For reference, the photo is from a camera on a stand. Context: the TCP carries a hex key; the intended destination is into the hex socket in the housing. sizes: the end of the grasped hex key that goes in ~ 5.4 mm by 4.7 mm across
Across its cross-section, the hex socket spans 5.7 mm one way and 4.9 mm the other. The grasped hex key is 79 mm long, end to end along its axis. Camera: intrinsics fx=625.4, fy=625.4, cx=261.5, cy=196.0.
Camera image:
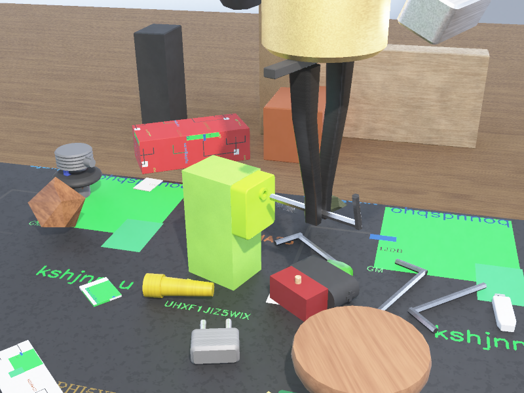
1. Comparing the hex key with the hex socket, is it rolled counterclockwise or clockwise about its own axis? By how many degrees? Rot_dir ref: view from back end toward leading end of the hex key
Hard to tell from this view: somewhere between 9° clockwise and 55° counterclockwise. I'd look again from closer, or from another side.
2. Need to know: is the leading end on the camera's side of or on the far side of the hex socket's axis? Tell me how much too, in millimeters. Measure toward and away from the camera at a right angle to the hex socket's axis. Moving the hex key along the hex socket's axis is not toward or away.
camera's side, 1.1 mm
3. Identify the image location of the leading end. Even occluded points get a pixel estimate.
(271, 196)
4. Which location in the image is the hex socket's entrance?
(264, 194)
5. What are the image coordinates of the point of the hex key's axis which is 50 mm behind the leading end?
(326, 214)
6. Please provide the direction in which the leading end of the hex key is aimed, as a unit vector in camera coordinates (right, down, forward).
[-0.80, -0.26, 0.54]
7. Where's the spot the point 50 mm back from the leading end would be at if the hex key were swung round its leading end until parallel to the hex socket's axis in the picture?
(326, 214)
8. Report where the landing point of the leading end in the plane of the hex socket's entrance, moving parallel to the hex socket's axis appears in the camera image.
(263, 194)
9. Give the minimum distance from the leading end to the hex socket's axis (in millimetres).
1.1 mm
